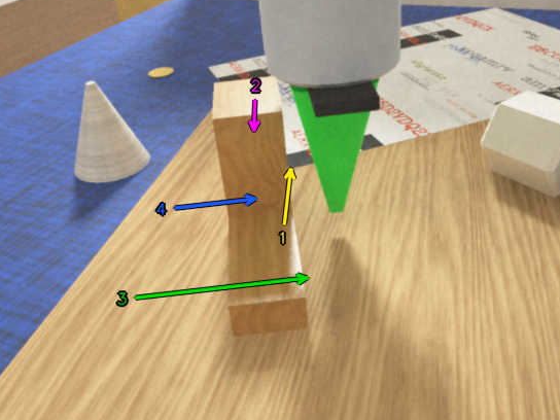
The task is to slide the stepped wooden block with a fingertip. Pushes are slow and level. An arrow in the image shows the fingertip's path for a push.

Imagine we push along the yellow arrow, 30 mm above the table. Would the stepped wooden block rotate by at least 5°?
Yes
